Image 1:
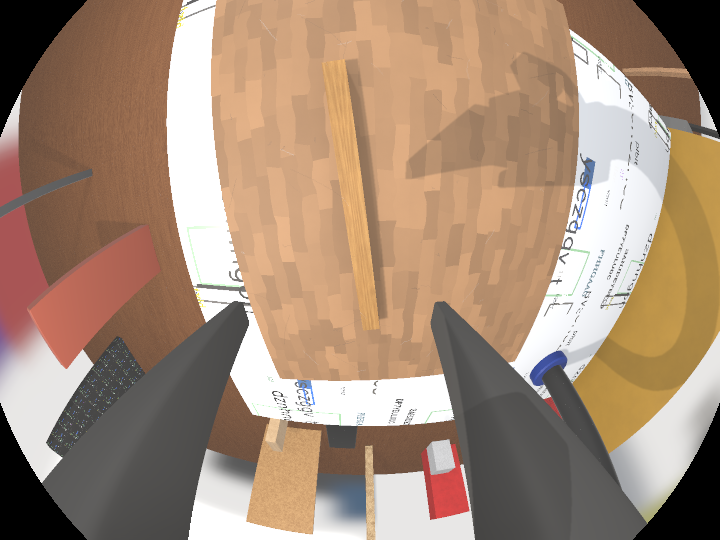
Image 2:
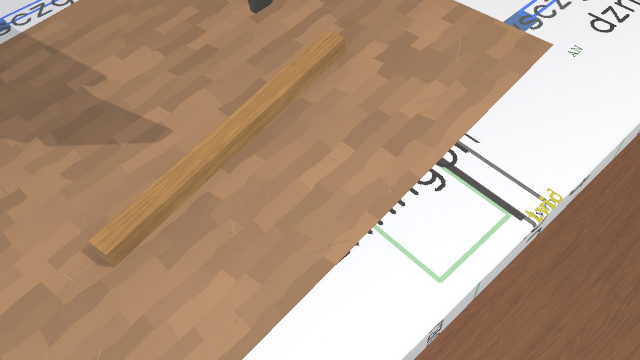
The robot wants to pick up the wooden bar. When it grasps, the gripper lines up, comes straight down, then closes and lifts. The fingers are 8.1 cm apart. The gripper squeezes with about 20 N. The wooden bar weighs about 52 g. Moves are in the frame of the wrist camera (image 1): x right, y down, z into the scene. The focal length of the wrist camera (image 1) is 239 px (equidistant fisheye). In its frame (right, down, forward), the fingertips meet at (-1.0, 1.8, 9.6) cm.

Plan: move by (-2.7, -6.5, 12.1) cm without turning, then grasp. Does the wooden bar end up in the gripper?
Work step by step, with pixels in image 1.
Open fingertips: (279, 221) and (363, 219)
Their height above the table: 0.6 cm
Way in: a finger hits the wooden bar at (364, 228).
Answer: No
